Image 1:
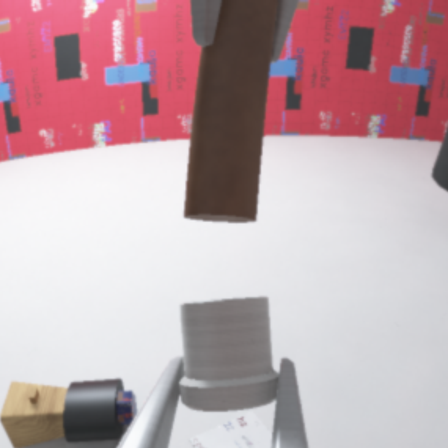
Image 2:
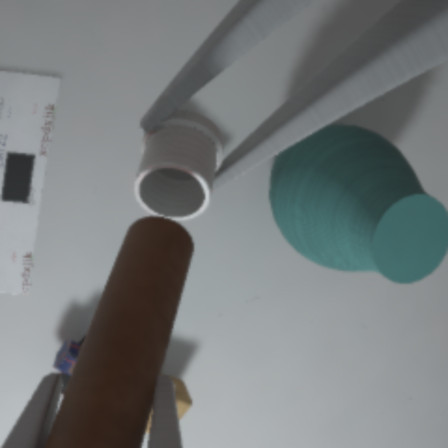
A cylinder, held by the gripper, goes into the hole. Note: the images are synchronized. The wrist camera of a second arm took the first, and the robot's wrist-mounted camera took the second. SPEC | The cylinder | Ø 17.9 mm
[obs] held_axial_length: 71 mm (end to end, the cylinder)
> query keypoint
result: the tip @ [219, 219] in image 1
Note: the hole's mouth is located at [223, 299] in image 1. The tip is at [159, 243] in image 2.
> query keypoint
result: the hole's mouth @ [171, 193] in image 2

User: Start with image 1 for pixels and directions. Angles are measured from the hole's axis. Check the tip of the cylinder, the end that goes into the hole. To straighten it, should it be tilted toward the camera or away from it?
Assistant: Toward the camera
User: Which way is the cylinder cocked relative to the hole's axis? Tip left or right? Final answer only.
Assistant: left
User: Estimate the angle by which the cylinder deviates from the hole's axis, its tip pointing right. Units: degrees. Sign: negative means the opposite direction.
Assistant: -6.5
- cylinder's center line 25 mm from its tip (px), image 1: [228, 120]
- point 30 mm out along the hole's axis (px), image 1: [218, 176]
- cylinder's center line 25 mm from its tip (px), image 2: [136, 312]
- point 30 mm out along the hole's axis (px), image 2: [152, 274]
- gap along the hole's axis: 19.4 mm
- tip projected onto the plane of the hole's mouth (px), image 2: [171, 193]
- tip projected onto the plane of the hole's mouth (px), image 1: [224, 299]
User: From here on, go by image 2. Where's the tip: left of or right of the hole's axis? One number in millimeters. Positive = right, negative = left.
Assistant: -0.1
